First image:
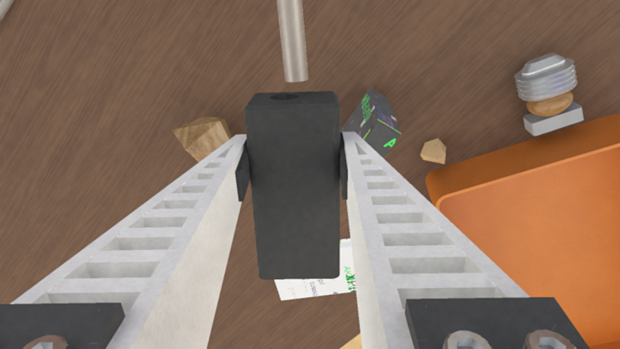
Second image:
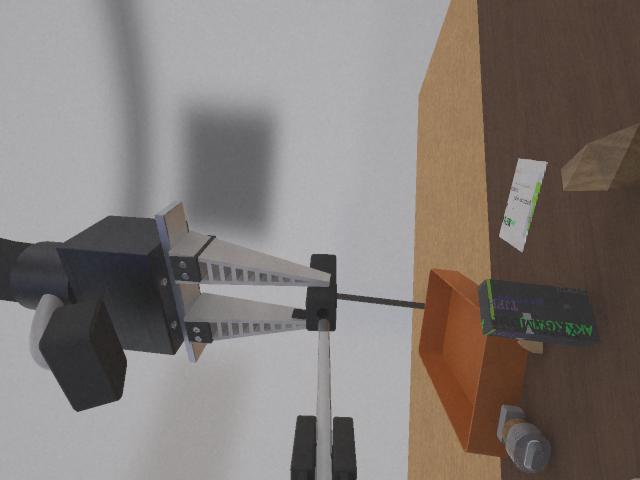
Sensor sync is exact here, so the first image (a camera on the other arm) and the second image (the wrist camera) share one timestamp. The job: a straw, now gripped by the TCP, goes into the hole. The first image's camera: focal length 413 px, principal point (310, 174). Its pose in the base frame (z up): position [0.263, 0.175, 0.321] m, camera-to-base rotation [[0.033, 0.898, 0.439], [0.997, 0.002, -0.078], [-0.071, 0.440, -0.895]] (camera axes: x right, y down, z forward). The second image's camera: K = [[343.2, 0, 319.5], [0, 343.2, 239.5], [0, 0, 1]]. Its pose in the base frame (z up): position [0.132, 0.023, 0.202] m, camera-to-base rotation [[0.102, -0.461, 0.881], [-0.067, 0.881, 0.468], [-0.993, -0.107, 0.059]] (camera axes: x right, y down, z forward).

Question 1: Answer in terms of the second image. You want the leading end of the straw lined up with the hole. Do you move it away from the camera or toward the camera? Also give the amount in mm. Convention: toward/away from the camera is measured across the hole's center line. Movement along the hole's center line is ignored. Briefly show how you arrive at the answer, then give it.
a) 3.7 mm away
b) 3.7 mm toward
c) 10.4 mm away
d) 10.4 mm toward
The second image: tip at (324, 323), hole at (323, 313)
The first image: tip at (296, 80), hole at (284, 96)
Let g be the gap along the axis, d the offset away from the second image's camera, and s the offset to the right in the second image
s ≈ 0.6 mm
In the second image it looks 5.7 mm out along the axis: 0.64 g + 0.77 d = 5.7
In the first image it looks 4.4 mm out along the axis: 0.98 g - 0.02 d + 0.2 s = 4.4
Solving: g = 4.4 mm, d = 3.7 mm
Answer: b
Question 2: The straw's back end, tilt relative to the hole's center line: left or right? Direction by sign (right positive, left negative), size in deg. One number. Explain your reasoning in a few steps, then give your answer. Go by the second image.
Tip at (324, 323)
50 mm back along its center line: (323, 391)
If it were straight, that would be at (321, 395)
The difference has a component of 2.5 px right
At about 2.14 px/mm, that's 2.5 / 2.14 = 1.2 mm
Its back end leans asin(1.2 / 50) = 1° that way, so its tip points left
Answer: 1
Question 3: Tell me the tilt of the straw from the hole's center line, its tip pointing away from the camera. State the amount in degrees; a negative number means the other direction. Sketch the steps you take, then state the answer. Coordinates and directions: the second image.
If it were straight, the straw would be seen about 42° from end-on
It's seen about 38° from end-on
Its back end leans 42 - 38 = 4° toward the camera, so its tip points away from the camera
Answer: 4
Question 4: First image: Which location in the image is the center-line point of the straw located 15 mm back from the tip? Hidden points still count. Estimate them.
(291, 22)
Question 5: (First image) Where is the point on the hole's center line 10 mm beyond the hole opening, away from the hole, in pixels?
(282, 60)
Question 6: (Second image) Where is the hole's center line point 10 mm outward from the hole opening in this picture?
(322, 324)
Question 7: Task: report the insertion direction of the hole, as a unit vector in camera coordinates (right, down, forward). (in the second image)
[0.04, -0.47, 0.88]
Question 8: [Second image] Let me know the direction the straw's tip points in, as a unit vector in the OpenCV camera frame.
[0.01, -0.42, 0.91]
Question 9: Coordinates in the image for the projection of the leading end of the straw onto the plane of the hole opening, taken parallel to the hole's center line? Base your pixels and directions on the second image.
(324, 318)
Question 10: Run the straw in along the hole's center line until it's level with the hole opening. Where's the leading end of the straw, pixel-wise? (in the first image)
(297, 96)
